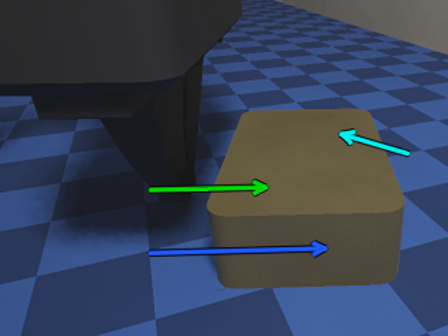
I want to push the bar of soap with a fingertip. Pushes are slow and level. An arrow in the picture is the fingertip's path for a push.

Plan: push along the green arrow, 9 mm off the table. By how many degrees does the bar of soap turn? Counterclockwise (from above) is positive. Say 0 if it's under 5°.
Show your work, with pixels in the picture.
The push goes from [150, 189] to [265, 187].
In the picture, it goes mostly right.
The center of mass is at [307, 180]. Projected to the push's height, it's at [307, 188].
The push's line passes through the center of mass.
Pushing right, through the center of mass, slides it with almost no turn.
Answer: 0
